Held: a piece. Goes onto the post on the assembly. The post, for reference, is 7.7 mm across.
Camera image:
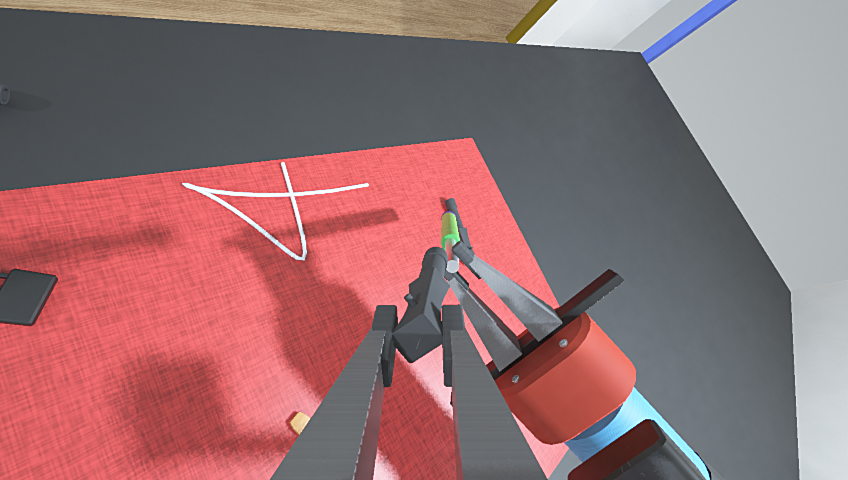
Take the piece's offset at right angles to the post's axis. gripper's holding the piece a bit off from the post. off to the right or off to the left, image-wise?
to the left
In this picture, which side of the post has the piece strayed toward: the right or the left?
It has strayed toward the left.
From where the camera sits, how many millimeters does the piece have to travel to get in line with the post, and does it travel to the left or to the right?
8.8 mm, to the right
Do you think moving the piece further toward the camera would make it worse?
Yes
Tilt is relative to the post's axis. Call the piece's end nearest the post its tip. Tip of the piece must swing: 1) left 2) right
1
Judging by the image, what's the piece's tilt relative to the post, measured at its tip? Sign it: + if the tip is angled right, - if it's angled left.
3°
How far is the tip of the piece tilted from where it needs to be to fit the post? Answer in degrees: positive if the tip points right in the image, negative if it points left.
+3°
